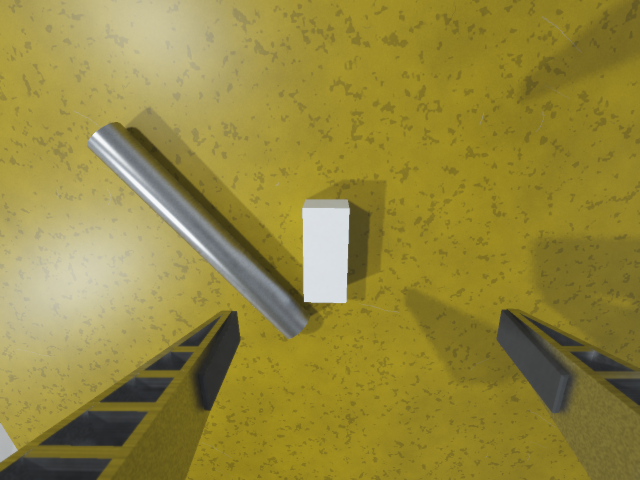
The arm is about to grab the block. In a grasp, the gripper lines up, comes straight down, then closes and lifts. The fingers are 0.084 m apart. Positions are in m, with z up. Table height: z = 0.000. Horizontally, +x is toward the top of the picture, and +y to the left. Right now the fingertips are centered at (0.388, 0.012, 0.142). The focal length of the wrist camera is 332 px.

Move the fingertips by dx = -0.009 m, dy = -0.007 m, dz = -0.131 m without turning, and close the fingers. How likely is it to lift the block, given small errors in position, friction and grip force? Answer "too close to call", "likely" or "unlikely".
likely
